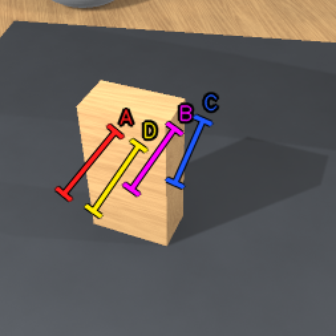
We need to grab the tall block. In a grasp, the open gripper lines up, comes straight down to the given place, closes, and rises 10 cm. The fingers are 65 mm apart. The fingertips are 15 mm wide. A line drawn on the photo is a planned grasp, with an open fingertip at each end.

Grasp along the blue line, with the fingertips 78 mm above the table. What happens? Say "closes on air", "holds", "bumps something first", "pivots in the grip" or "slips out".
holds
